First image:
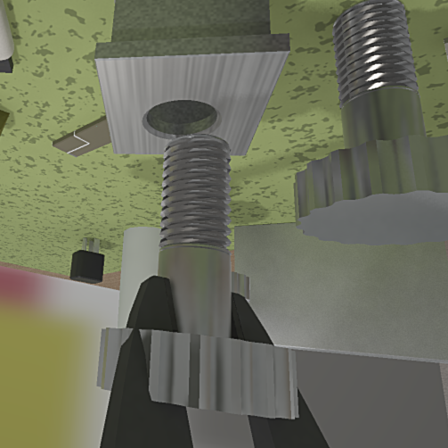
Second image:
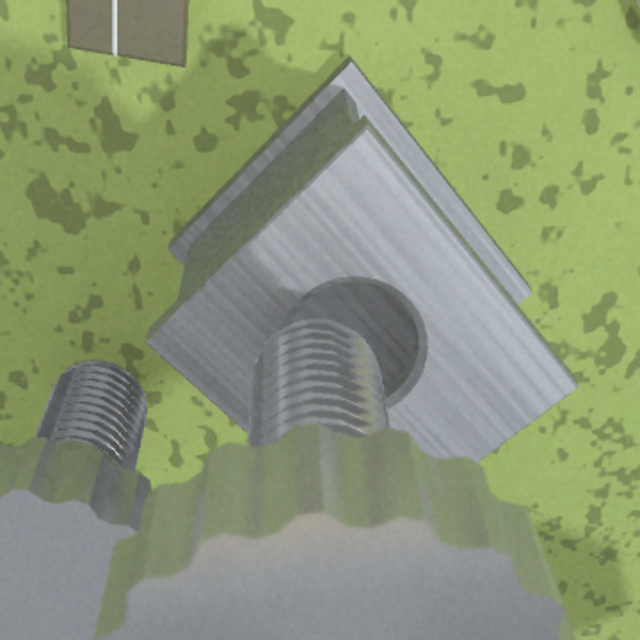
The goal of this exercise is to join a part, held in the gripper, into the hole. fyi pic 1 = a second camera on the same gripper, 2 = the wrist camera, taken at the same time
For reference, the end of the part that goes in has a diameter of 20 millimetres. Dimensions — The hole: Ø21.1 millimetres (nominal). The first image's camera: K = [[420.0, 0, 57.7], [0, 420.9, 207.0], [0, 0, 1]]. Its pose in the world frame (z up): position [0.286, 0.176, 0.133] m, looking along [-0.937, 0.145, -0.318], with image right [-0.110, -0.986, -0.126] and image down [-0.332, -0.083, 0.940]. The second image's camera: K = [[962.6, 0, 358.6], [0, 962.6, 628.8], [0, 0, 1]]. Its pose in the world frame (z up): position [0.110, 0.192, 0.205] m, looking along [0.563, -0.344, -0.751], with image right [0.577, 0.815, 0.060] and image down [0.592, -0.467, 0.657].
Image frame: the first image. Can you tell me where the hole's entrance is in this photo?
(180, 121)

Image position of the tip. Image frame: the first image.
(196, 148)

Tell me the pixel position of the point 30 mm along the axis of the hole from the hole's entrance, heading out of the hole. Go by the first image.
(177, 213)

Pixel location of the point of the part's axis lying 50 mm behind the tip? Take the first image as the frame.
(192, 313)

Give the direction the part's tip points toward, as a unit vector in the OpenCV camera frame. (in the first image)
[0.13, -0.94, 0.32]

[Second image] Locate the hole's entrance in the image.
(353, 351)

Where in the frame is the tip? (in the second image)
(316, 378)

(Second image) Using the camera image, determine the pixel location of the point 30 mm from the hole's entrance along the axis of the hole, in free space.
(365, 449)

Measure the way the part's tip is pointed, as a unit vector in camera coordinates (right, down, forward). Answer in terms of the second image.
[-0.06, -0.66, 0.75]

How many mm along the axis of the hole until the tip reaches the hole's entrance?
7.4 mm

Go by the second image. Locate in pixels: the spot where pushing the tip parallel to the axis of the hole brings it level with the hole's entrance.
(315, 356)

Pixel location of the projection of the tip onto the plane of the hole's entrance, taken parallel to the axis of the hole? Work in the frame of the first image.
(196, 127)

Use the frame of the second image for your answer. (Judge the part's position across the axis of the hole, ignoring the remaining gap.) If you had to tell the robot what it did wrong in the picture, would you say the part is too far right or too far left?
I'd say it's too far left.

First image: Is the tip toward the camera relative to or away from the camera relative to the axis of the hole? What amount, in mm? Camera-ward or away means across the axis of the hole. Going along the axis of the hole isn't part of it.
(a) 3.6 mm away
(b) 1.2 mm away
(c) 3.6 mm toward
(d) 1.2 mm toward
a

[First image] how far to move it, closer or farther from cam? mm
closer, 3.6 mm
